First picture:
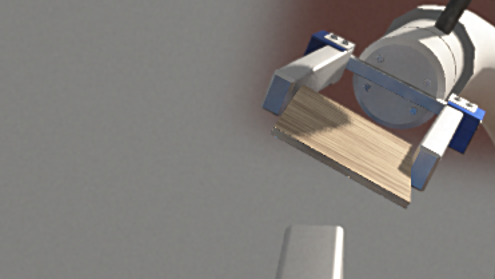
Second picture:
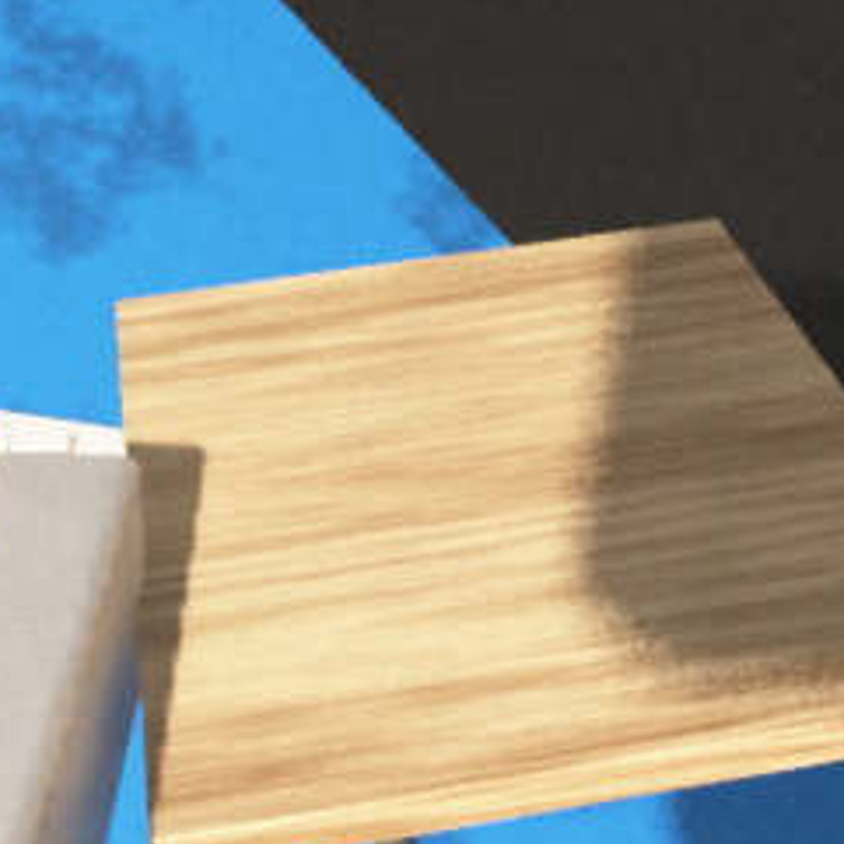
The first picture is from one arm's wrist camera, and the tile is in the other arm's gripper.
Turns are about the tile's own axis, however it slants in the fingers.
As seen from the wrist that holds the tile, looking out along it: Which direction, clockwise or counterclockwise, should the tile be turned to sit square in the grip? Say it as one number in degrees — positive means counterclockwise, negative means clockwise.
-5

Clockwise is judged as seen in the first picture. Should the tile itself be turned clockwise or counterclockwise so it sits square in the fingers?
counterclockwise
